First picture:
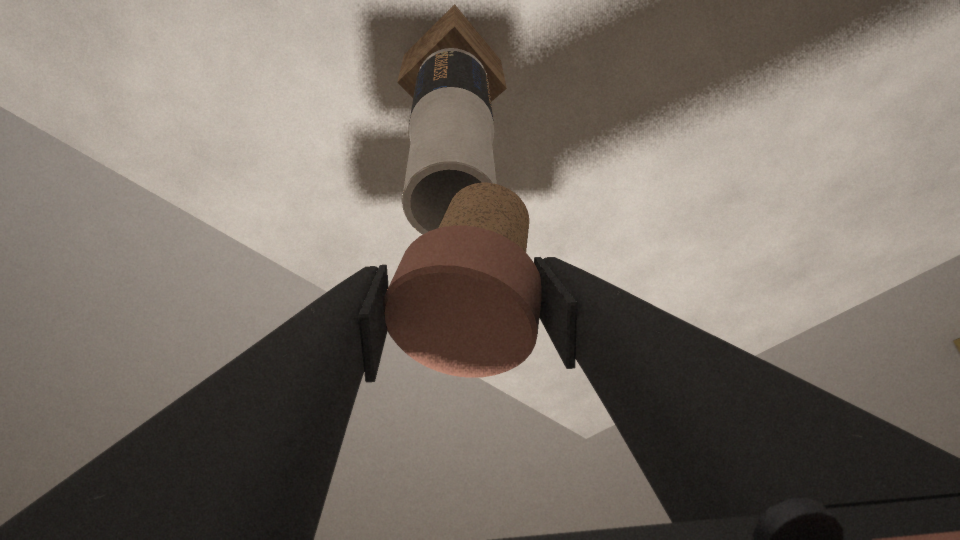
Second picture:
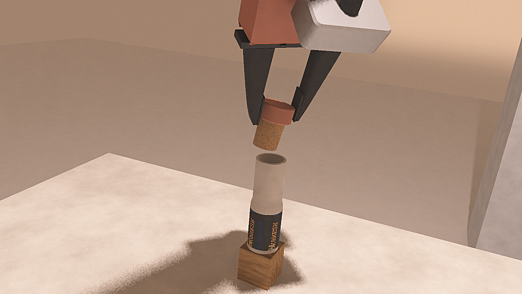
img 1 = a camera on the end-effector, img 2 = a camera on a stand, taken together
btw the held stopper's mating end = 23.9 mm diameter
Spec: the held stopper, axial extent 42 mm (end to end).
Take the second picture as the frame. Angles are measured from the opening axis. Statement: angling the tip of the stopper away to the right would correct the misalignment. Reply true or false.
true

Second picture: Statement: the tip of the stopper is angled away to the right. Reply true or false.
false

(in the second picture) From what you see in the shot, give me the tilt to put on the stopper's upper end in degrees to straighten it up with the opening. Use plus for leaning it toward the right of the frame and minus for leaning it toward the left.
-11.2°

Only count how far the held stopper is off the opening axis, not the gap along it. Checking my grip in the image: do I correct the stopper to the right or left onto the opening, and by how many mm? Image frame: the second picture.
Right, 7.4 mm

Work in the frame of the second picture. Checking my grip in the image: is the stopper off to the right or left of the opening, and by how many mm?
Left, 7.4 mm

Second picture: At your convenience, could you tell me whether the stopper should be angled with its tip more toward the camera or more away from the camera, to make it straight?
Away

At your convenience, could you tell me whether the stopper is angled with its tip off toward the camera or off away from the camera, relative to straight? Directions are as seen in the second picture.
Toward

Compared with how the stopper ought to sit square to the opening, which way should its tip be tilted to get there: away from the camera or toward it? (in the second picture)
Away from the camera

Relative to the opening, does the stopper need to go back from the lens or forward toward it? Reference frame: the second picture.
Back from the lens, 9.5 mm.

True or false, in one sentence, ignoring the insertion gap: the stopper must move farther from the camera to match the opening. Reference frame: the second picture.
True, it must move farther from the camera.

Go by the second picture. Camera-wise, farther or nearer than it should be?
Nearer
